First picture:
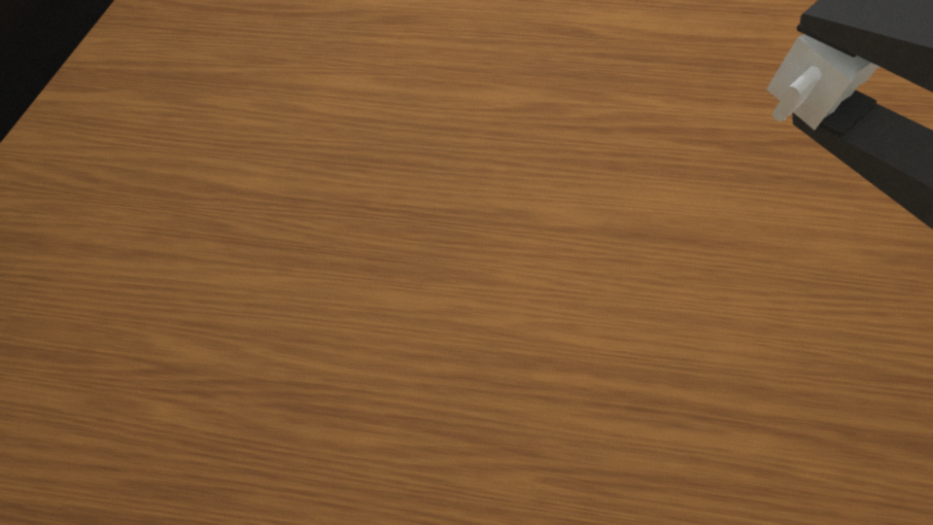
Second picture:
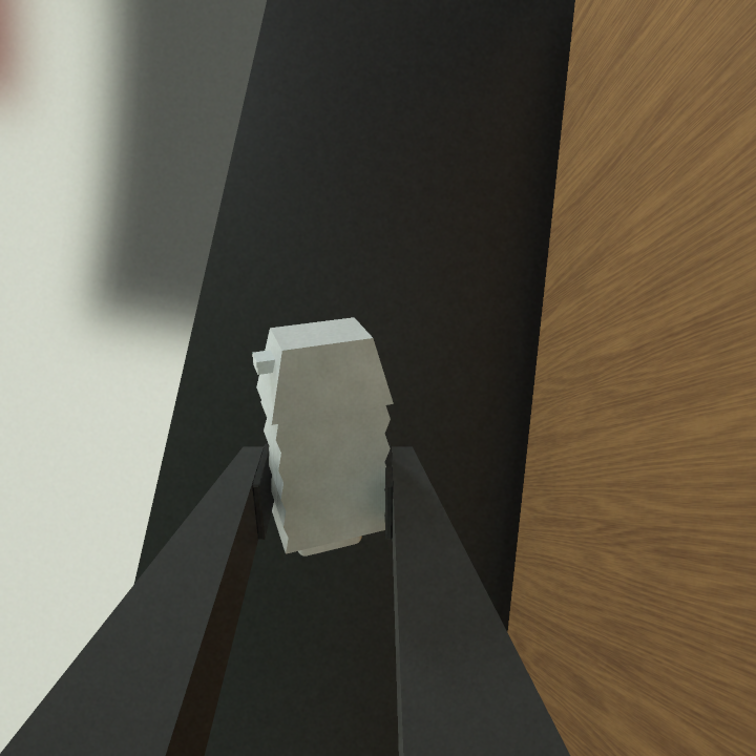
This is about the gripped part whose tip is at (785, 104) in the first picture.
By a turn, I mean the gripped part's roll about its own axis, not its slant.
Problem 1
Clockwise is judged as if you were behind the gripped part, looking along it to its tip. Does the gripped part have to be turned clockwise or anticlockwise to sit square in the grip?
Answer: Clockwise

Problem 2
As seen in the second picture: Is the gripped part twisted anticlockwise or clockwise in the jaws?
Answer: Anticlockwise

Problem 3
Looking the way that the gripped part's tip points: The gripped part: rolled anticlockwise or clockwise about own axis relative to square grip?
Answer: Anticlockwise
